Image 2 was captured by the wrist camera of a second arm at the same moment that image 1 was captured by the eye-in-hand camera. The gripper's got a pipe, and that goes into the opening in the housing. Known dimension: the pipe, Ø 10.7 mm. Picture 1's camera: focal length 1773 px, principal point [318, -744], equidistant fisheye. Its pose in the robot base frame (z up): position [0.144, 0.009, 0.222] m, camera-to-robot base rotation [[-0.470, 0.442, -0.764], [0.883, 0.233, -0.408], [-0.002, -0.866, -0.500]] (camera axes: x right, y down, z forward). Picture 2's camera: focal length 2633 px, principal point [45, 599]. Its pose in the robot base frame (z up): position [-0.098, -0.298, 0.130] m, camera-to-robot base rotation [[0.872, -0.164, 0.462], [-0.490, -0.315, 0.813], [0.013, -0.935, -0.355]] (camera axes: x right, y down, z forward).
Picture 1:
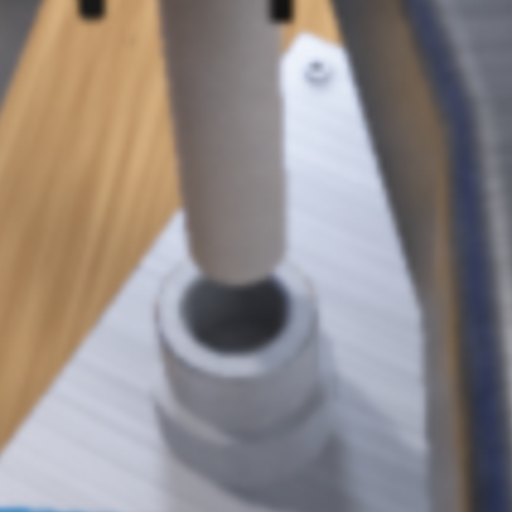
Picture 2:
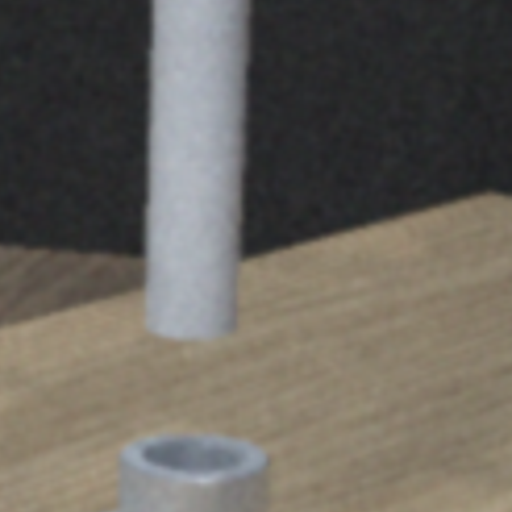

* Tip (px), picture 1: [237, 241]
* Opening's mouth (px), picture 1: [236, 309]
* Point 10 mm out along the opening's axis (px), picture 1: [232, 270]
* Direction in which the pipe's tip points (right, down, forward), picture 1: [0.00, 0.87, 0.50]
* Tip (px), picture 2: [190, 327]
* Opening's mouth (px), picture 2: [194, 455]
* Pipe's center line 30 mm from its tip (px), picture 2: [199, 72]
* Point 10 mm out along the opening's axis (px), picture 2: [197, 375]
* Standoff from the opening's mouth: 15.9 mm
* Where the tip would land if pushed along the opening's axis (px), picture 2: [186, 455]
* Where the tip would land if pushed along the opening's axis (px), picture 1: [242, 304]
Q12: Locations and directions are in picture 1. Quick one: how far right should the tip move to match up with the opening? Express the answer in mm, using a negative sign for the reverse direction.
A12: -0.8
